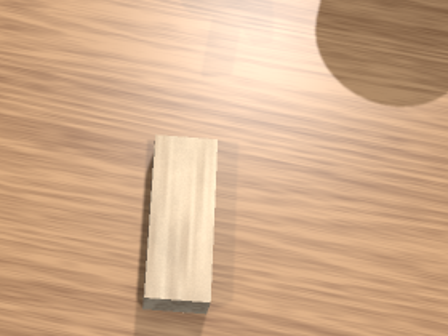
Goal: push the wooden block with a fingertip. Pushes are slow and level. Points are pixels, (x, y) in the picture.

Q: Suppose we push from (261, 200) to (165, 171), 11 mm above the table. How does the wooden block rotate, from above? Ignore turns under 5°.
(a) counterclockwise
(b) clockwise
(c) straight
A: a
